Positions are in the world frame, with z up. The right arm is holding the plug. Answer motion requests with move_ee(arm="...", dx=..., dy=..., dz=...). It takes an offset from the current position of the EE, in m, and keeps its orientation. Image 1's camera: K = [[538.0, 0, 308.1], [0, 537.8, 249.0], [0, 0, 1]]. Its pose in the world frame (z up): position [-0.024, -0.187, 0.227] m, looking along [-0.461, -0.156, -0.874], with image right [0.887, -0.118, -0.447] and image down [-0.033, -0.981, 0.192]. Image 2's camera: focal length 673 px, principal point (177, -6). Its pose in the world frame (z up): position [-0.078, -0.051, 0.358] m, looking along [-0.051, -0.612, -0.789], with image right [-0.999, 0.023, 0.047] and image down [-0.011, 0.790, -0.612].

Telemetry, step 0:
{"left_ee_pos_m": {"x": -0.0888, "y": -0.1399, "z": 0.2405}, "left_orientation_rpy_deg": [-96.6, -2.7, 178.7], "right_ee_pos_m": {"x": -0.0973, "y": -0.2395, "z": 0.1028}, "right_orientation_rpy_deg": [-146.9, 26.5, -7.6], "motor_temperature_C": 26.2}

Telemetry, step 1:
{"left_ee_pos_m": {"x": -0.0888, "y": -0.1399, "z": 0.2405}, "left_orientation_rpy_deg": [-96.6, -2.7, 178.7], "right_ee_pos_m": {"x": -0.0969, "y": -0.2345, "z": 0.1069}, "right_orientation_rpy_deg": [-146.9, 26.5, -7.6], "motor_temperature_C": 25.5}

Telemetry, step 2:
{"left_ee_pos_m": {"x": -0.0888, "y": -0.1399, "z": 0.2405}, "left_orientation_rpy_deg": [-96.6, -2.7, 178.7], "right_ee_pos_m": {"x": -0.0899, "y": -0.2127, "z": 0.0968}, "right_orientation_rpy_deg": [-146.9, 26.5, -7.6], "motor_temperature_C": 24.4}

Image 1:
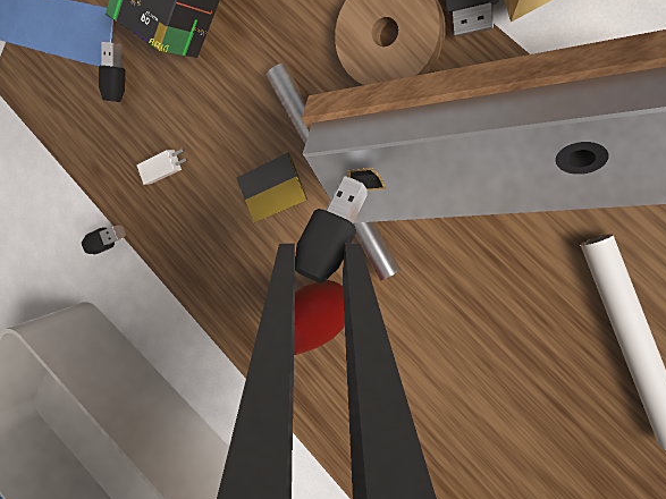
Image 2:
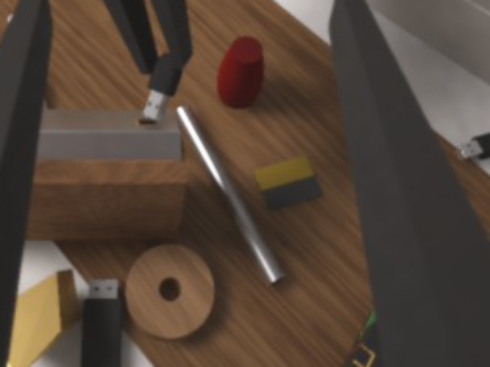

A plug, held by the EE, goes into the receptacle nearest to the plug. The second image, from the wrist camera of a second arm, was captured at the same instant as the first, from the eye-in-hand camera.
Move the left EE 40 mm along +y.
move_ee(arm="left", dx=0.0000, dy=0.0400, dz=0.0000)

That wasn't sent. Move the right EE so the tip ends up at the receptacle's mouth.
move_ee(arm="right", dx=0.0021, dy=0.0008, dz=-0.0034)
